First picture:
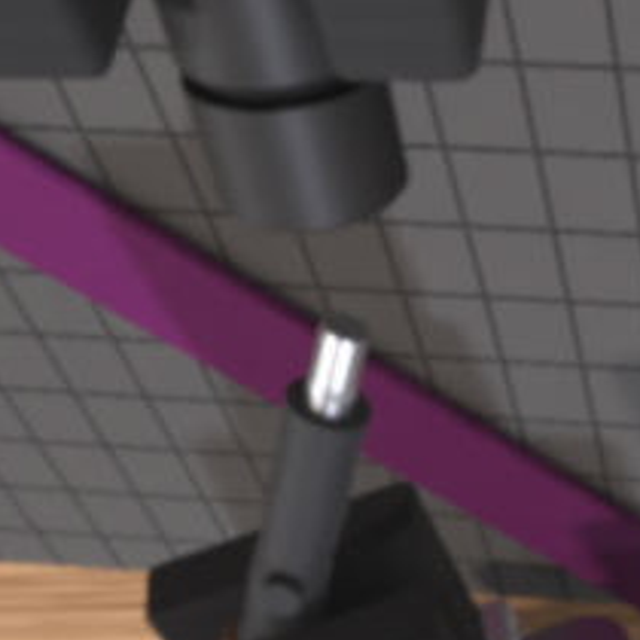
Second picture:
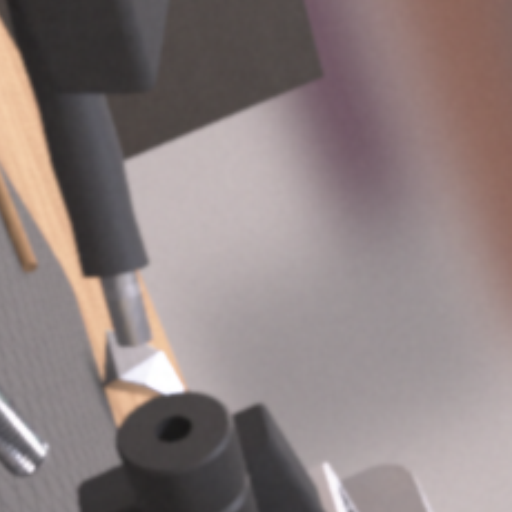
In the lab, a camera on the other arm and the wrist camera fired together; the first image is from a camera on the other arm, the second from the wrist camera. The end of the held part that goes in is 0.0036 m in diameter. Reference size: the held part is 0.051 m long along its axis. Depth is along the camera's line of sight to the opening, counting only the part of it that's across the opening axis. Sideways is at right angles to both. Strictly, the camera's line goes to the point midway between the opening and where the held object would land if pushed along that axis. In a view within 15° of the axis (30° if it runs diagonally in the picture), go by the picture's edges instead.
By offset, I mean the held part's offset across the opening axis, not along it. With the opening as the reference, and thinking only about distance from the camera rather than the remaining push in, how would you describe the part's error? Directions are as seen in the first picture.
Further from the camera than the target
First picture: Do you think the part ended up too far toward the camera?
No
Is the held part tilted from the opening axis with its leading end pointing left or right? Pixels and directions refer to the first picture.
Right
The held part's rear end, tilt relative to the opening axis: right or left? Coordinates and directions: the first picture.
Left
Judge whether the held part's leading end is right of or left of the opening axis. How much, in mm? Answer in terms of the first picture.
Left, 1 mm
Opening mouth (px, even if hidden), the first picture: [316, 187]
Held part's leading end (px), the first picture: [346, 327]
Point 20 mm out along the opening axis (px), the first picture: [382, 431]
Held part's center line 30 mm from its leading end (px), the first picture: [282, 606]
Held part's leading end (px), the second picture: [135, 342]
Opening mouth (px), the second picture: [173, 429]
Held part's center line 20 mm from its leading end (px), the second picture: [77, 124]
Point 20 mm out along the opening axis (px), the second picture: [121, 272]
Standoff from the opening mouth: 11 mm
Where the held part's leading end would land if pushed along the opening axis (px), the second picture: [163, 425]
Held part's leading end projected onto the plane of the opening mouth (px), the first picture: [305, 180]
